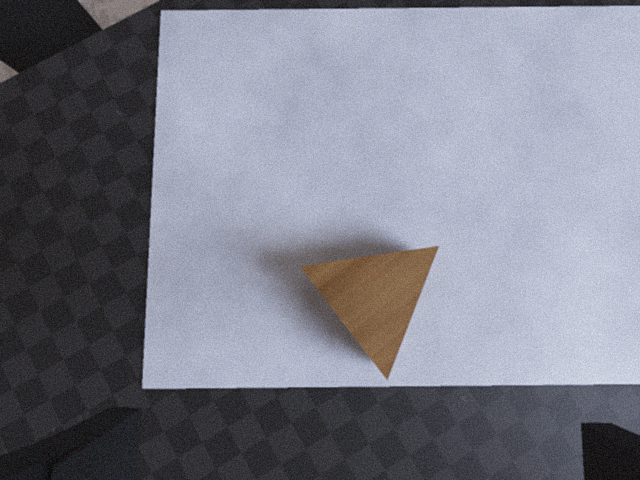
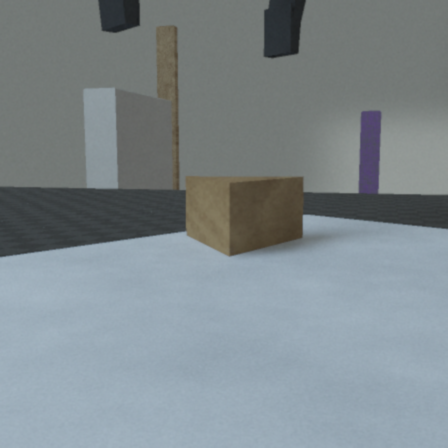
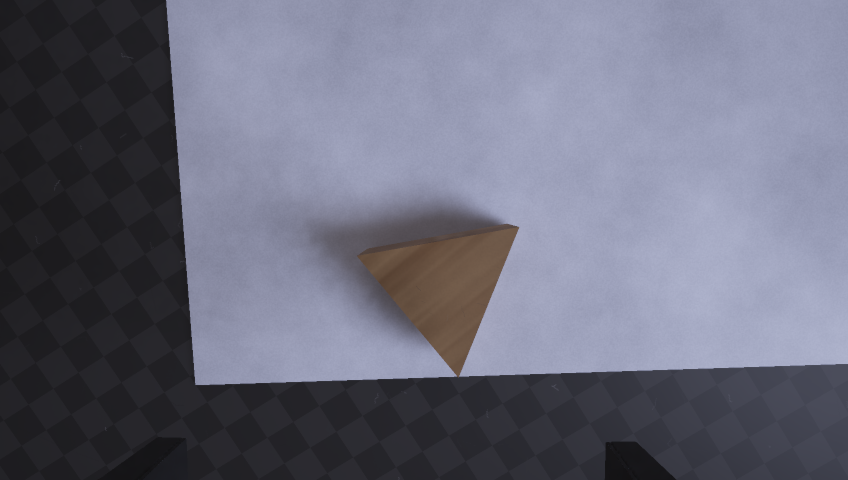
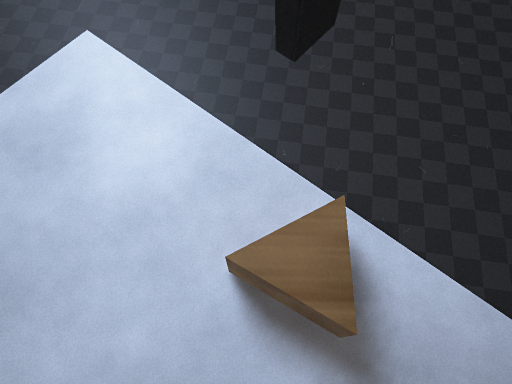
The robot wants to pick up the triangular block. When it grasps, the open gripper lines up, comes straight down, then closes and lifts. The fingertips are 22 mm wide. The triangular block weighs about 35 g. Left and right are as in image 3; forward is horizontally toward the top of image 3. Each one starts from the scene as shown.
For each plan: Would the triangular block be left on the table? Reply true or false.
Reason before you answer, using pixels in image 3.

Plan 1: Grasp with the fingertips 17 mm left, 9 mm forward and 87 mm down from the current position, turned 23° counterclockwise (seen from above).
Open fingertips: (259, 394) and (486, 300)
Their height above the table: 18 mm
Way in: a finger hits the triangular block at (489, 300).
Answer: true

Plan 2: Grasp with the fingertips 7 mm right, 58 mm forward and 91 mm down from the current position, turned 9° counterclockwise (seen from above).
Open fingertips: (305, 253) and (550, 213)
Their height above the table: 14 mm
Way in: clear.
The fingers overlap it by 19 mm from their tips.
Width at the pads: 64 mm
Once gripped, the pads press on it head-on.
Weight: about 35 g
Center of mass: (443, 281), 17 mm horizontally from the middle of where it's gripped
The pads can hold that.
Answer: false

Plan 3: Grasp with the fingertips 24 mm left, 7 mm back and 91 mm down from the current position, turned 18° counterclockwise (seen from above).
Open fingertips: (243, 415) and (471, 343)
Their height above the table: 14 mm
Way in: a finger hits the triangular block at (472, 342).
Answer: true

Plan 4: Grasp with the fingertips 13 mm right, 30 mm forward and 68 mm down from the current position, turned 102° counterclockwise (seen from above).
Open fingertips: (414, 173) and (468, 440)
Their height above the table: 37 mm
Way in: clear.
Between the pads: nothing. They close 4 mm short of it.
Answer: true

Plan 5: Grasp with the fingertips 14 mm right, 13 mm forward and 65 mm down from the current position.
Open fingertips: (306, 354) and (583, 356)
Their height above the table: 39 mm
Way in: clear.
Between the pads: nothing. They close 7 mm short of it.
Answer: true
